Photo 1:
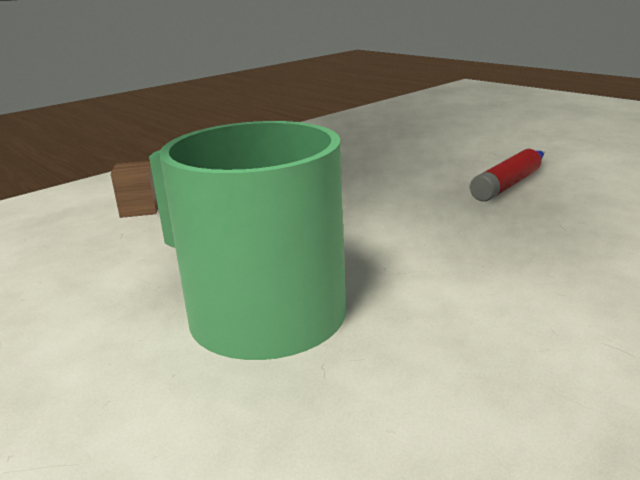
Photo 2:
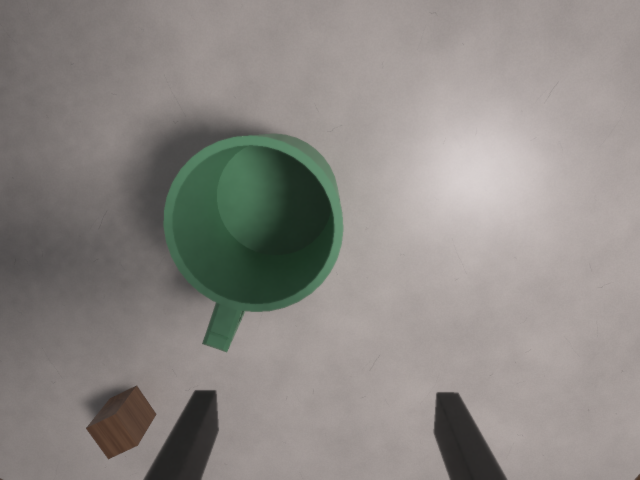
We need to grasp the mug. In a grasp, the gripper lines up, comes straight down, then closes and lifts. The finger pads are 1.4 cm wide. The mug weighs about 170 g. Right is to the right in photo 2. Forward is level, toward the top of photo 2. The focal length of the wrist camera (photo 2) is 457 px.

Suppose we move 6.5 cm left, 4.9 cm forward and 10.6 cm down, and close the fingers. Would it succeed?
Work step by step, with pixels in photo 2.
Open fingertips: (130, 193) and (257, 193)
Their height above the table: 3.1 cm
Way in: clear.
The fingers overlap it by 4.8 cm from their tips.
Width at the pads: 0.5 cm
Once gripped, the pads press on it about 5° from head-on.
Weight: about 170 g
Center of mass: (263, 220), 3.3 cm horizontally from the middle of where it's gripped
The pads can hold that.
Answer: Yes
